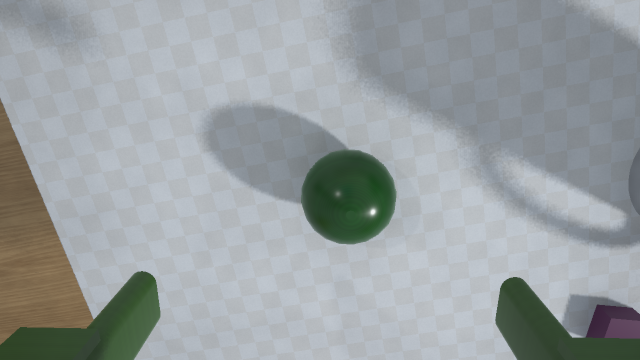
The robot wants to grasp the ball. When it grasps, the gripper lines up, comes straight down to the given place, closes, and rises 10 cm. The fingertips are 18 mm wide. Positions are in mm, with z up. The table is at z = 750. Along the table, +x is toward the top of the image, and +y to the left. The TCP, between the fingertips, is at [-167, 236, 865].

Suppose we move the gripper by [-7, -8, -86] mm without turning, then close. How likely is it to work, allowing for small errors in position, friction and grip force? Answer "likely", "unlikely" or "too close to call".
too close to call

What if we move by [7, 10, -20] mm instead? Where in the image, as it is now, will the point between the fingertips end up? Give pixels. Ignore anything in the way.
[297, 246]

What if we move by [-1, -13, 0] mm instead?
[369, 303]
